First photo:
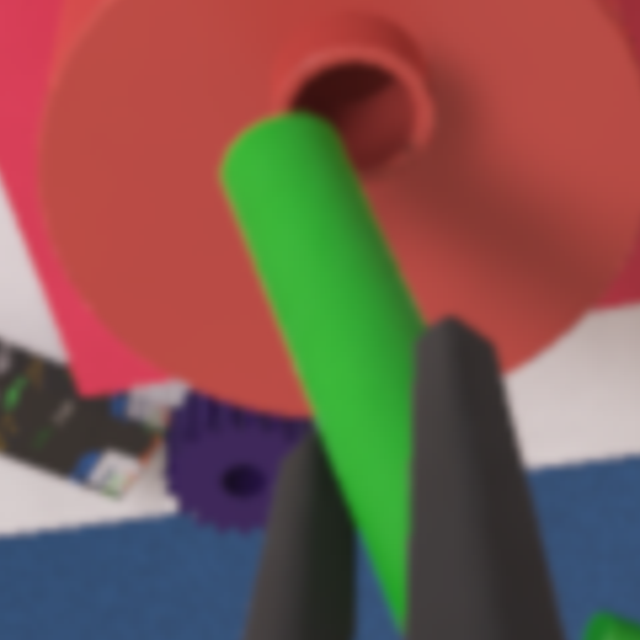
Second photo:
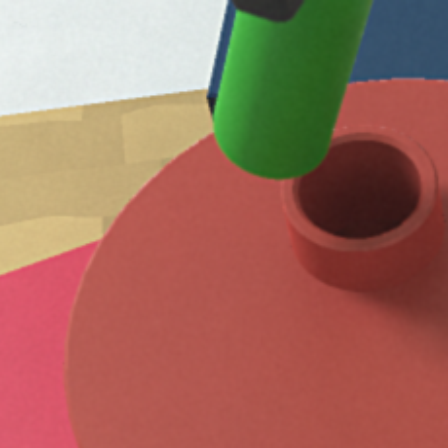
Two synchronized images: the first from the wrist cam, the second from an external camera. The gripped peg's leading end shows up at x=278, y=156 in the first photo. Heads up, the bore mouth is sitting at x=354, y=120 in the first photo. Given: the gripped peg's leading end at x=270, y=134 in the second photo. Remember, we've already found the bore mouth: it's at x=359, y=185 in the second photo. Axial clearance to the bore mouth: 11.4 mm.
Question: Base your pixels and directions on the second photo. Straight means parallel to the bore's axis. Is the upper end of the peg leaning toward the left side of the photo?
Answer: No
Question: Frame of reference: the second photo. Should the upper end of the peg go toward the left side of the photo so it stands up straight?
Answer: Yes
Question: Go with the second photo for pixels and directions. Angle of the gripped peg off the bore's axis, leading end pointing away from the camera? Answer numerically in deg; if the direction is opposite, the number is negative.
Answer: 8.3
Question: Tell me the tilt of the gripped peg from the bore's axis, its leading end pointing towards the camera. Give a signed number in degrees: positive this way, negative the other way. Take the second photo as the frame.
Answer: -8.3
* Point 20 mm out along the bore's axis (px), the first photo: x=362, y=209
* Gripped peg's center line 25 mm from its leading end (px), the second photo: x=300, y=22
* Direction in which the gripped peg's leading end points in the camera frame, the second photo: [-0.30, 0.39, 0.87]
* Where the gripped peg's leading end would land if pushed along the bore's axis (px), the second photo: x=283, y=188
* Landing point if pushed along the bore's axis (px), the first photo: x=277, y=108
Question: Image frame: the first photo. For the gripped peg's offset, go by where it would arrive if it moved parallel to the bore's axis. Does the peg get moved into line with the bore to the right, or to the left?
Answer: right
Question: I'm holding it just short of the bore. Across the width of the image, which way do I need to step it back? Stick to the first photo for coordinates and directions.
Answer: To the right.
